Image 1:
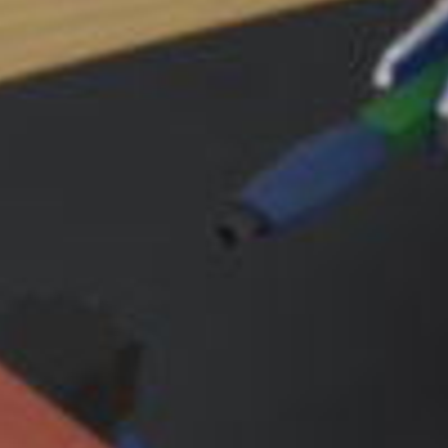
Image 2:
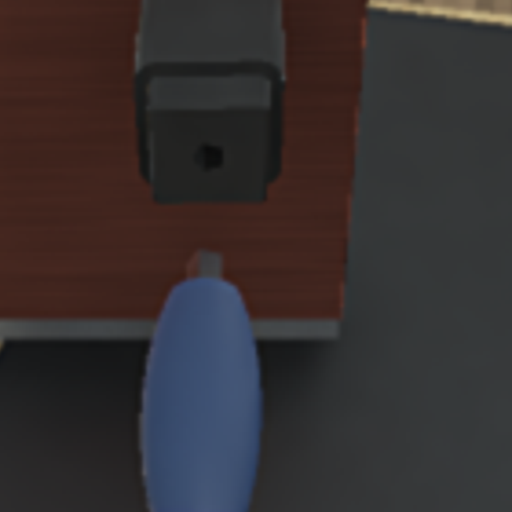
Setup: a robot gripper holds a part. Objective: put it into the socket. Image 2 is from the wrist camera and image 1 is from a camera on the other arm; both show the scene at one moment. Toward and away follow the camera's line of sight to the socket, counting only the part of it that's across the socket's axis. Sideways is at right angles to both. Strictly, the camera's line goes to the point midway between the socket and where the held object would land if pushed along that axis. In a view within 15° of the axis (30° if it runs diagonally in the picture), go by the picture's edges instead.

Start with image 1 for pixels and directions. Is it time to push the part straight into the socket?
Not yet. Shift the part 0.32 cm down in the image and 0.42 cm farther from the camera. Then guide it straight in.
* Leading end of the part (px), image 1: [228, 234]
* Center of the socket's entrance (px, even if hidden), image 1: [99, 348]
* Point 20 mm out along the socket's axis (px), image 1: [195, 283]
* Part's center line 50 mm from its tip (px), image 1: [410, 111]
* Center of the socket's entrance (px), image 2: [208, 157]
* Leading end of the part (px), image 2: [205, 262]
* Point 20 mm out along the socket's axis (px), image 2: [205, 260]
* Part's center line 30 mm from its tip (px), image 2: [199, 469]
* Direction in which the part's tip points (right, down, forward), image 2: [0.03, -0.76, 0.65]
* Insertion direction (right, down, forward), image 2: [0.03, -0.76, 0.65]
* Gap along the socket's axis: 2.68 cm
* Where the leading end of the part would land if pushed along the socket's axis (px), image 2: [209, 120]
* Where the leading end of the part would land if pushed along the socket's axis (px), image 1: [101, 318]
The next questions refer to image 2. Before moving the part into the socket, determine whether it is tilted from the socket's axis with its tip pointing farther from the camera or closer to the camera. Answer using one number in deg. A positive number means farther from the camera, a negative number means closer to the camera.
0
